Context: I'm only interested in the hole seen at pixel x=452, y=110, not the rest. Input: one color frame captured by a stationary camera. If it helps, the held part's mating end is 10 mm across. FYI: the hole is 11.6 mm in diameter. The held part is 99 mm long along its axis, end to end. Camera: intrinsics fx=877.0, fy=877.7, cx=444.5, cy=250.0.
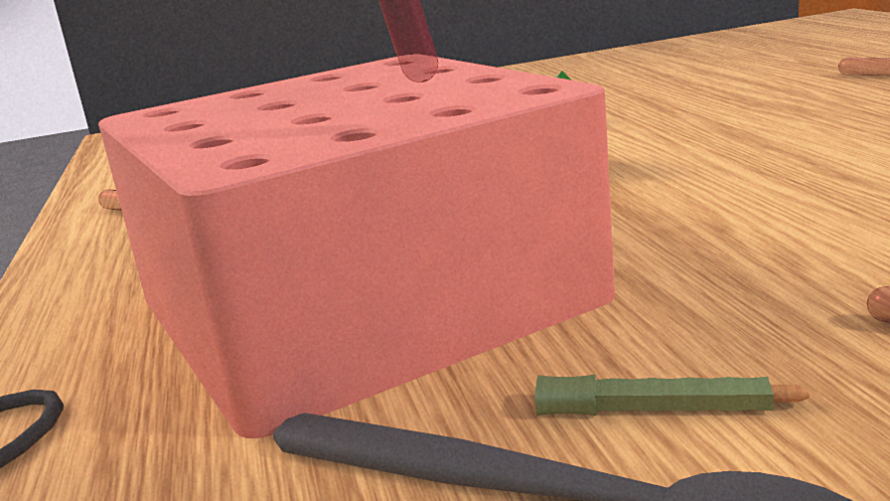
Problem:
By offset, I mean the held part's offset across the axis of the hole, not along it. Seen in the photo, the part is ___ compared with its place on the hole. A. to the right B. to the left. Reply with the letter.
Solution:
B
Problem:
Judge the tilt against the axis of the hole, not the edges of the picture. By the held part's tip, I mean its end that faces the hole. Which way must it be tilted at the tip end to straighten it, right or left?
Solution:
left
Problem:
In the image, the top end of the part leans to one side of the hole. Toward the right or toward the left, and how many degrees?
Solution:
Toward the left, 11°
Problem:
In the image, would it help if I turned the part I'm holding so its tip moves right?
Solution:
No
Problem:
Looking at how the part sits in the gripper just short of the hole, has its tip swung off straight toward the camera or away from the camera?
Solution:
Its tip has swung 4° away from the camera.
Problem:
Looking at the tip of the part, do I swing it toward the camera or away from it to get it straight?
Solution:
Toward
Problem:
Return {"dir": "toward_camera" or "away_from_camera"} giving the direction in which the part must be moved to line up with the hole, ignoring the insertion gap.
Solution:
{"dir": "away_from_camera"}
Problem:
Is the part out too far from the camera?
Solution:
No
